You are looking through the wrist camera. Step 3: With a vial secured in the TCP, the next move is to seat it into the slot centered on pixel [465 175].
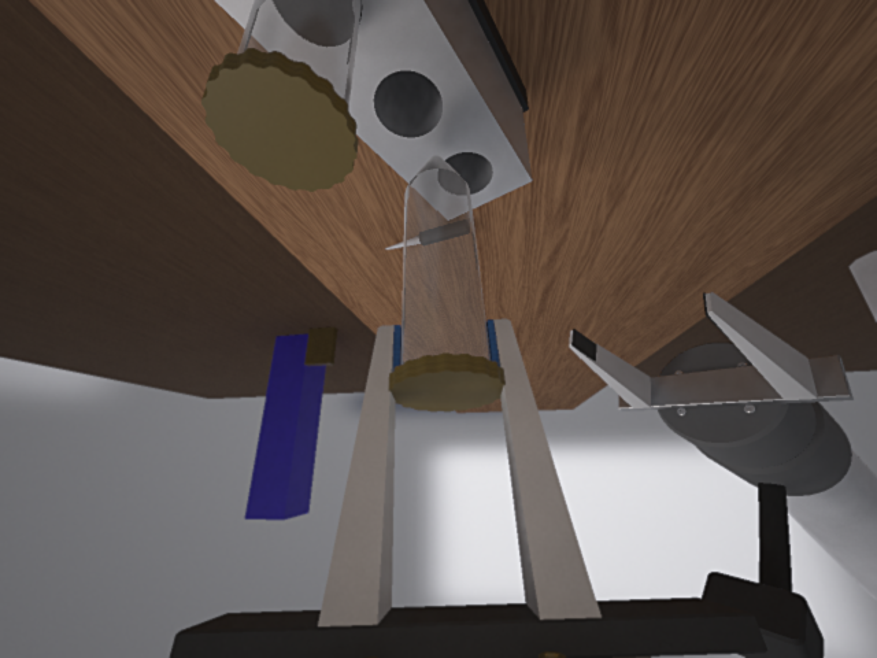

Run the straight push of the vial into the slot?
Not yet. Tilt the vial's tail end 2 deg left and 9 deg away from the camera, pivoting on its tip. Move the vial 14.3 mm right and 17.1 mm away from the camera. Then slide it straight in.
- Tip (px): (435, 162)
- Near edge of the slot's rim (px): (465, 152)
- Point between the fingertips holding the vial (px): (443, 325)
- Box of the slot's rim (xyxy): [437, 152, 492, 195]
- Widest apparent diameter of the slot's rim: 56 px
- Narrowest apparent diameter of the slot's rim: 43 px
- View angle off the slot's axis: 45 deg
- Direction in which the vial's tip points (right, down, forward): [-0.03, -0.86, 0.51]
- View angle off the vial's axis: 33 deg
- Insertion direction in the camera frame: [-0.01, -0.93, 0.36]
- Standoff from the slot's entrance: 8.4 mm
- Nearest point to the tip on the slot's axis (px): (465, 188)
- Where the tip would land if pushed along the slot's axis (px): (435, 149)
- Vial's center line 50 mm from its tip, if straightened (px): (436, 252)
